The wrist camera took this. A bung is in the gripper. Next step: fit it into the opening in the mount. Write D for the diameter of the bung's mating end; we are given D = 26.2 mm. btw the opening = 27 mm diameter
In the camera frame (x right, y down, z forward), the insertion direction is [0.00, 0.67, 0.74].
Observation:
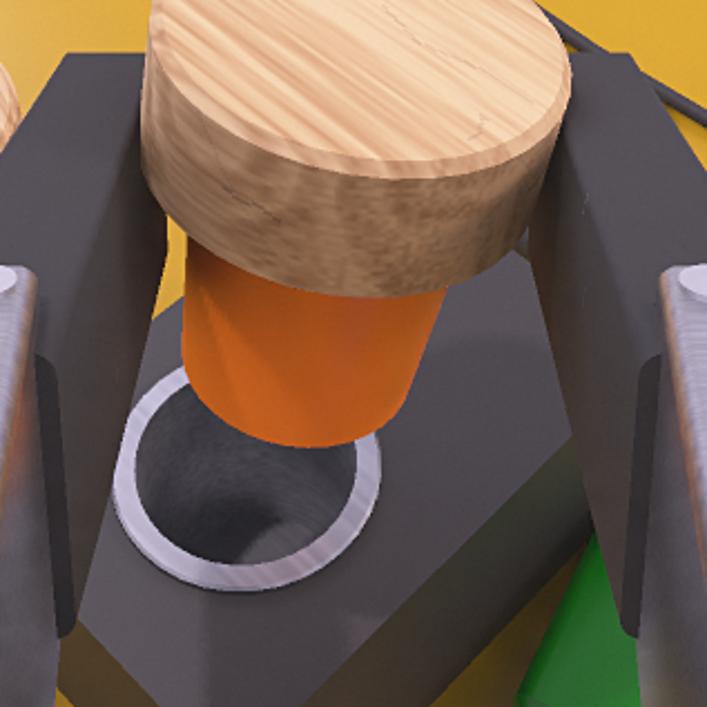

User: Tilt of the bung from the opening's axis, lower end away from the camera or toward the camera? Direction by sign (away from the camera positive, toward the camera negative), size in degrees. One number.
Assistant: -9

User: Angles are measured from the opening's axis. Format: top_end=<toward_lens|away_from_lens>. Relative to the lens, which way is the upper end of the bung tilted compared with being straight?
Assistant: top_end=away_from_lens

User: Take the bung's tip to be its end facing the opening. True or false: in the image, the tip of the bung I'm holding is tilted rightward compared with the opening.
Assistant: False

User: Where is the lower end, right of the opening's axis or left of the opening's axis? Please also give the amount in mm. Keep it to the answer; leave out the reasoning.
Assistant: 6.5 mm right

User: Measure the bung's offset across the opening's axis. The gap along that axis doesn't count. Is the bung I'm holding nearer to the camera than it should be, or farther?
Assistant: It's nearer than it should be.

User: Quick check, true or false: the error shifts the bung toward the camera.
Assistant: True

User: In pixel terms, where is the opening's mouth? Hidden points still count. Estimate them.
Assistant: (246, 461)

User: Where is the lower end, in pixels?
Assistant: (297, 355)

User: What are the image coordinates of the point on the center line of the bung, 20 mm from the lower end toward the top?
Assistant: (327, 210)

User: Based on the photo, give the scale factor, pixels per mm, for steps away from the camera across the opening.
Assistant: 7.4

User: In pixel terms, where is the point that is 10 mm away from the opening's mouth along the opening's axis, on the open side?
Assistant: (241, 418)

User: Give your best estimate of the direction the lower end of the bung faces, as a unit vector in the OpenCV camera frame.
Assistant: [-0.16, 0.78, 0.61]

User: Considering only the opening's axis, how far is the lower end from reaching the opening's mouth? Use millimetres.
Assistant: 34.4 mm

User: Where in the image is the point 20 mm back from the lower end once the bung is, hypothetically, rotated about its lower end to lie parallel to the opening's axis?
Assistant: (292, 235)

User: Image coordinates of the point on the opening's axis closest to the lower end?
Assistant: (230, 296)

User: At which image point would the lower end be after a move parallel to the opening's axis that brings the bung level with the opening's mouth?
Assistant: (304, 516)
